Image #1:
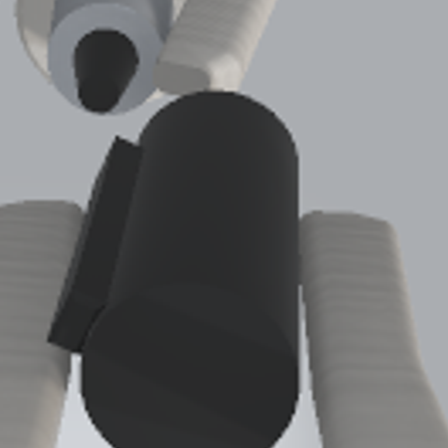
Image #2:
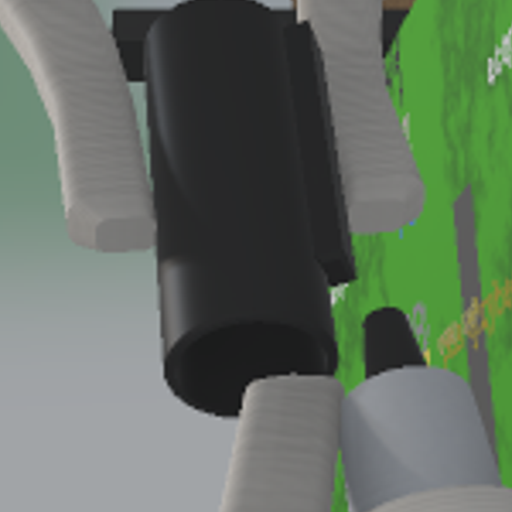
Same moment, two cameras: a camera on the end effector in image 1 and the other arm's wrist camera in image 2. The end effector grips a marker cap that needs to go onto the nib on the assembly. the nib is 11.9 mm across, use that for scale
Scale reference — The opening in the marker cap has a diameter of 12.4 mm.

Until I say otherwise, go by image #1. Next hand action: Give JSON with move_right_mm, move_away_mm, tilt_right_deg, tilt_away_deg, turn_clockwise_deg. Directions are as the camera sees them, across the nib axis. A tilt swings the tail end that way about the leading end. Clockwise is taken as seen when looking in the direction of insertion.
{"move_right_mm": -10.5, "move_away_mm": -5.5, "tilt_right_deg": 3, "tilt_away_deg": 1, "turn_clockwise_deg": 0}
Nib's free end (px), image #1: [99, 94]
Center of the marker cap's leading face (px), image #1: [215, 168]
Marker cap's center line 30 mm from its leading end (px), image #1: [195, 327]
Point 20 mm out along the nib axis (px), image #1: [81, 187]
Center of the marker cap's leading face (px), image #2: [252, 369]
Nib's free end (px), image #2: [384, 321]
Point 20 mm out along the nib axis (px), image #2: [344, 145]
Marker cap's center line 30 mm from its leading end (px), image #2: [225, 111]
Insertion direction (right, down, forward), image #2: [0.18, 0.79, -0.58]
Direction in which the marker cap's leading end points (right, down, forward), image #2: [0.14, 0.81, -0.58]
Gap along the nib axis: 1 mm
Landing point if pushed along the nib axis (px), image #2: [253, 377]
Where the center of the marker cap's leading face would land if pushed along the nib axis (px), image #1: [215, 164]
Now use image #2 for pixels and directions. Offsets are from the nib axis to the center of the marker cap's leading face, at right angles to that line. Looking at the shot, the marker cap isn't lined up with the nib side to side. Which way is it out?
Left
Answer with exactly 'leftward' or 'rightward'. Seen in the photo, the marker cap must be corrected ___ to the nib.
rightward
